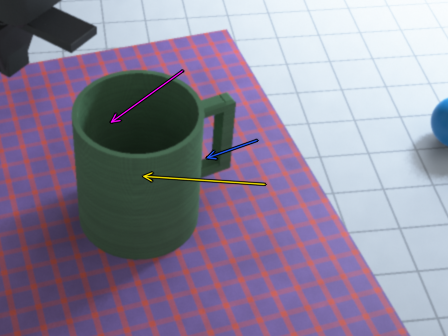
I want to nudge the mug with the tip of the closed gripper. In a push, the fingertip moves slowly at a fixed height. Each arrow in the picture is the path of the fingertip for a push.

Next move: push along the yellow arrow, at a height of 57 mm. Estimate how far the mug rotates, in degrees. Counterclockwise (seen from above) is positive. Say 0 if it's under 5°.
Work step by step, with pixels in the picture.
The push goes from (264, 184) to (143, 176).
In the picture, it goes mostly left.
The center of mass is at (146, 169). Projected to the push's height, it's at (146, 152).
The push's line passes below the center of mass.
Pushing left, below the center of mass, turns it clockwise.
Answer: -34
